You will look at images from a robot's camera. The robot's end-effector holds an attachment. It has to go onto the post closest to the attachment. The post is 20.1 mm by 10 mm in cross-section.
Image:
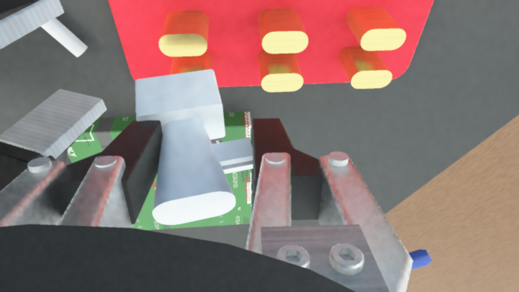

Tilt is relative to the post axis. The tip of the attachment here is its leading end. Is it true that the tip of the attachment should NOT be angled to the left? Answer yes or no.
yes
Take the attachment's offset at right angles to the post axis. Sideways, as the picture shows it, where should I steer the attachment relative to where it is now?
Further left
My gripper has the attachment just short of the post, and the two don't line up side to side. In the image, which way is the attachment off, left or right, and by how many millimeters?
Right, 1 mm
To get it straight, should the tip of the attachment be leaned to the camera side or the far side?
Lean it 5° to the far side.
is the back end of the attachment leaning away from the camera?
yes
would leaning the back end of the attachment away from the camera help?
no
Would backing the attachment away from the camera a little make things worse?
Yes
